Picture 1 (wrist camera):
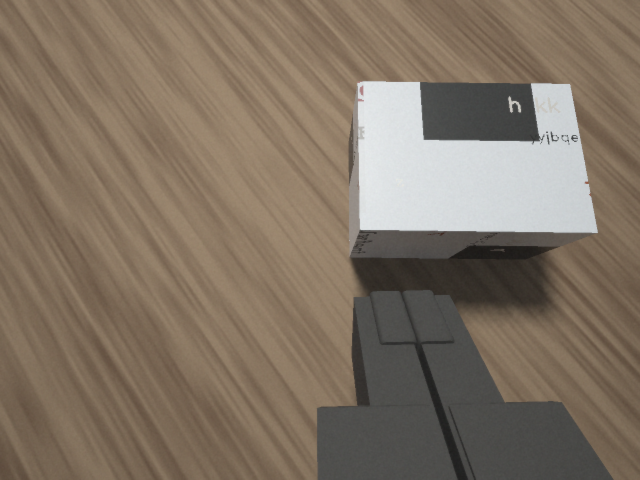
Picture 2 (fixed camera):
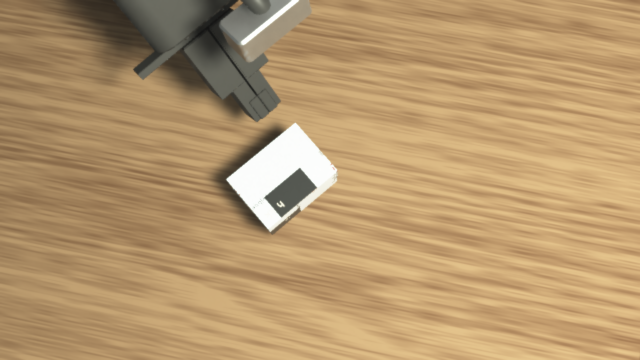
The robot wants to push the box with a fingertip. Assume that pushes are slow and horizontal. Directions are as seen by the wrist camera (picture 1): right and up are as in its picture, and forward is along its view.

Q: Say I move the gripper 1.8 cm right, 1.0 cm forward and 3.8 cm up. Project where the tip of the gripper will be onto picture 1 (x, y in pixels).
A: (445, 204)

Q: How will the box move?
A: It slides along with almost no turn.
